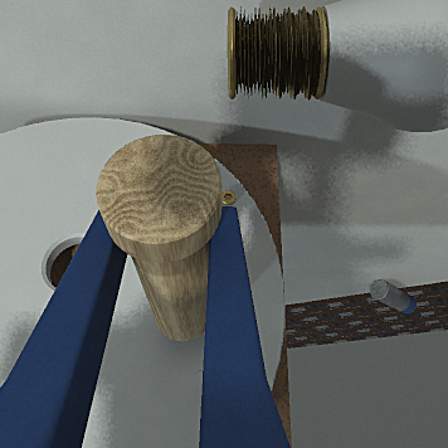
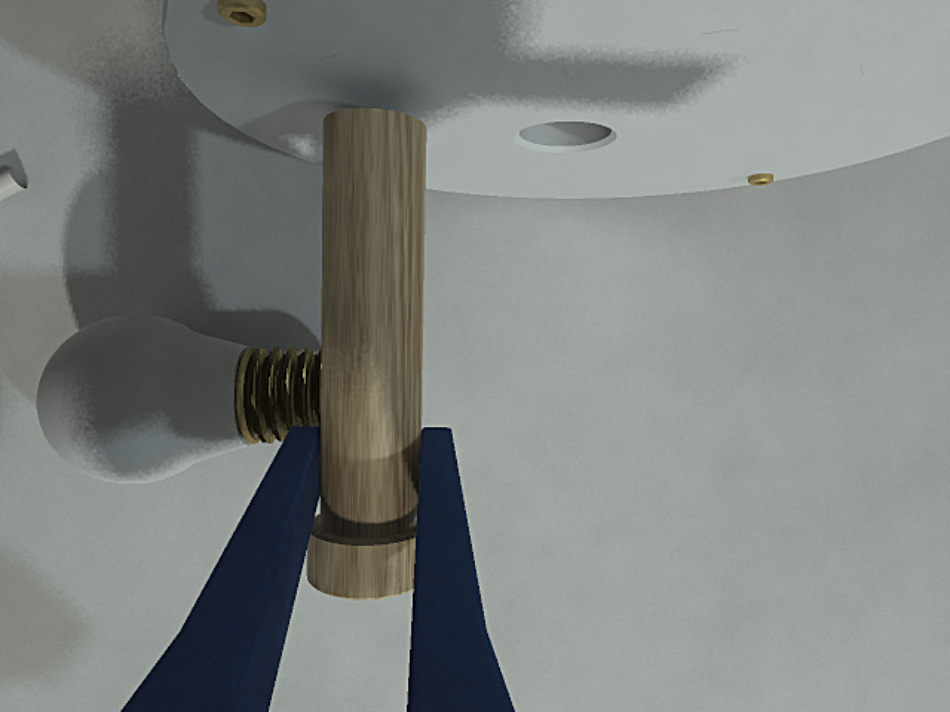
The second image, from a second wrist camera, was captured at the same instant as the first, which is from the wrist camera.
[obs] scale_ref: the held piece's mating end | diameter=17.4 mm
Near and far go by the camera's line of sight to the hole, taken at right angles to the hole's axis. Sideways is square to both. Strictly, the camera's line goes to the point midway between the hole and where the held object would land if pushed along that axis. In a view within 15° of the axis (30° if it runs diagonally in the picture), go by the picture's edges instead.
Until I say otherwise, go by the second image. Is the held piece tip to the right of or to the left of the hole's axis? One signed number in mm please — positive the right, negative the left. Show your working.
Tip at [375, 126], hole at [564, 138]
Gap along the axis ≈ 4.4 mm
Pushed straight in, it lands at [375, 99]
Its miss has a component of 188.3 px to the left
Scale that way ≈ 5.36 px/mm
Offset = 188.3 / 5.36 = 35.1 mm
=> -35.1
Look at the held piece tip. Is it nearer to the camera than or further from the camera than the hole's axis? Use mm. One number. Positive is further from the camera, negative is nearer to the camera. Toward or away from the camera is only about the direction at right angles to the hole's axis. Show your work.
The second image: tip at [375, 126], hole at [564, 138]
The first image: tip at [184, 311], hole at [74, 262]
Let g be the gap along the axis, d the offset away from the second image's camera, and s the offset to the right in the second image
s ≈ -35.1 mm
In the second image it looks -2.6 mm out along the axis: 0.96 g + 0.29 d + 0.04 s = -2.6
In the first image it looks -30.2 mm out along the axis: 0.43 g + 0.75 d + 0.51 s = -30.2
Solving: g = 4.5 mm, d = -19.0 mm
=> -19.0
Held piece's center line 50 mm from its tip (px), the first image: [171, 246]
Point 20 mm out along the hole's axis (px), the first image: [58, 237]
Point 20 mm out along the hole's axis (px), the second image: [561, 238]
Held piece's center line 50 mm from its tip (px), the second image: [372, 416]
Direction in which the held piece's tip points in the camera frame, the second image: [0.02, -1.00, -0.05]
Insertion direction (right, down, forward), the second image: [0.02, -1.00, -0.05]
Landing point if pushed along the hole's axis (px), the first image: [184, 315]
